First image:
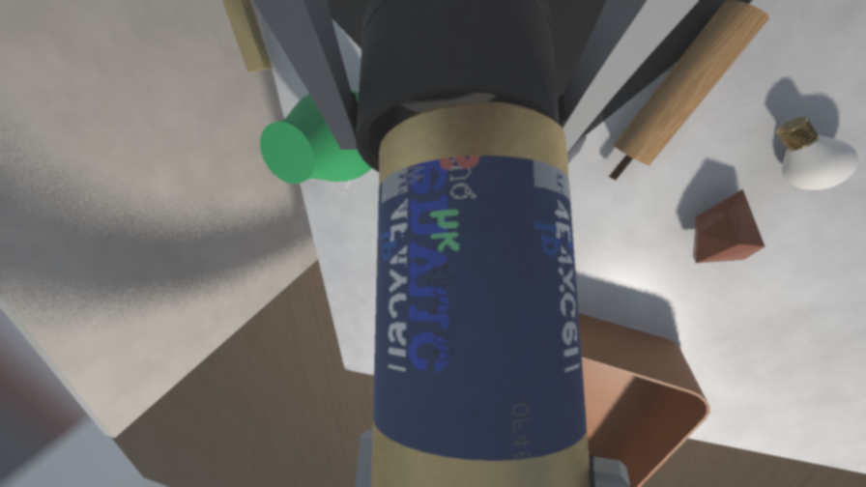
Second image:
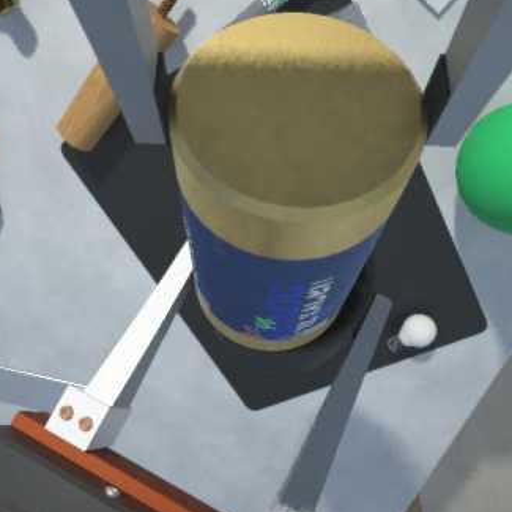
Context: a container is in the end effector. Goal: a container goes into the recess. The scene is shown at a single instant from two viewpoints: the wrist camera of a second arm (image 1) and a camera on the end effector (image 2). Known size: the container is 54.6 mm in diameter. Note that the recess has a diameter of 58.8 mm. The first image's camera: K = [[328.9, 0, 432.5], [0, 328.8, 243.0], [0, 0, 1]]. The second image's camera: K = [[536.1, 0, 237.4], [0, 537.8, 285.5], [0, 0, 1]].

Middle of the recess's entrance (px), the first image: (455, 153)
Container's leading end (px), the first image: (470, 149)
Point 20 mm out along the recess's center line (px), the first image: (456, 210)
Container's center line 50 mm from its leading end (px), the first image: (473, 316)
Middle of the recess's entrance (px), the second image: (289, 267)
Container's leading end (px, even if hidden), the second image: (270, 280)
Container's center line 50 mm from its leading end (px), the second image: (281, 210)
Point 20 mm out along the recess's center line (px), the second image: (294, 245)
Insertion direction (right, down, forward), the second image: [0.01, 0.34, 0.94]
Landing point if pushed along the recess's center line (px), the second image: (269, 283)
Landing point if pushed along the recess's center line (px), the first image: (469, 139)
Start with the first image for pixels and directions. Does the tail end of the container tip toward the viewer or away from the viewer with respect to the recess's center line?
Away
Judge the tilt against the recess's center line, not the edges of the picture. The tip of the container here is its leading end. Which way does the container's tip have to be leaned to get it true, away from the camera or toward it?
Away
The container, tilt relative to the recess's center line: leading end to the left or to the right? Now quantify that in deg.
0°
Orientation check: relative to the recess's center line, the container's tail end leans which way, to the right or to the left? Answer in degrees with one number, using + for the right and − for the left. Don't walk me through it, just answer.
0
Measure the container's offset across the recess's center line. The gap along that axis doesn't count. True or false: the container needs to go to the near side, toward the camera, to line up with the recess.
False
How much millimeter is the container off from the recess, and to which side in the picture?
4.5 mm to the right
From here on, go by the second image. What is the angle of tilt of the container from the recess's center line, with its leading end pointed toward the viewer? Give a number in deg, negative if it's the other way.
+3
